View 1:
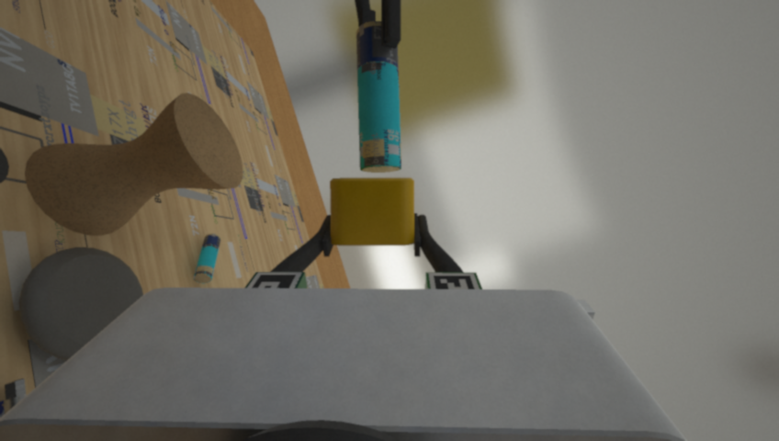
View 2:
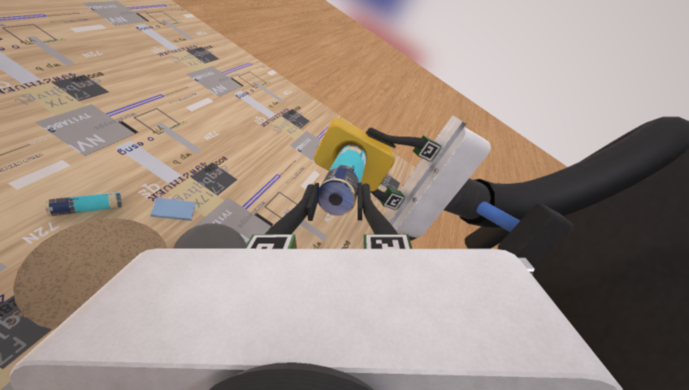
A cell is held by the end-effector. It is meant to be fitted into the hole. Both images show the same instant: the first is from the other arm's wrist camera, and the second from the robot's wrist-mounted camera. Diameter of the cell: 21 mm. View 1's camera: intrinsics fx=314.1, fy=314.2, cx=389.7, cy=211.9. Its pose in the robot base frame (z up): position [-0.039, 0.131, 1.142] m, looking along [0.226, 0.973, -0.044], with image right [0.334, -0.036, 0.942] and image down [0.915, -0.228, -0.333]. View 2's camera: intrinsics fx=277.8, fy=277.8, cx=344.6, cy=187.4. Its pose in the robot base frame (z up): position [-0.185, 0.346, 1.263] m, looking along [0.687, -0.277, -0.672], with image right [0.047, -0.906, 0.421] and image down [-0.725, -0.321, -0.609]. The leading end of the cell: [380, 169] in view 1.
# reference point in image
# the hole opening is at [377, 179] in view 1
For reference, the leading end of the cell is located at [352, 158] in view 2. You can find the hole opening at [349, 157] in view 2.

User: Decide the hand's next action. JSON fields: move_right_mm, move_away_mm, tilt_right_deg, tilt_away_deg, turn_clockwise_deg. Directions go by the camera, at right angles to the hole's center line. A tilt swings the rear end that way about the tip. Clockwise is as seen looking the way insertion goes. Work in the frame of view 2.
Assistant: {"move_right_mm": -2.1, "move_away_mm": 1.1, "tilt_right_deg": 6, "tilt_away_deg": 1, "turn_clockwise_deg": 0}
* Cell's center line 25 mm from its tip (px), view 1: [379, 120]
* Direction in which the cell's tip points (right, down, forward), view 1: [0.03, 1.00, -0.03]
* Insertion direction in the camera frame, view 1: [0.00, 1.00, 0.07]
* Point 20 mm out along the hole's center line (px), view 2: [348, 166]
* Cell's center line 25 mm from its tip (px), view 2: [347, 169]
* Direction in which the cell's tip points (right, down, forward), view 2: [0.15, -0.40, 0.90]
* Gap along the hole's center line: 5.1 mm
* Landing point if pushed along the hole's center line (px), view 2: [352, 156]
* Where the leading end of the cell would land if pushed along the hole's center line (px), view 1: [380, 179]
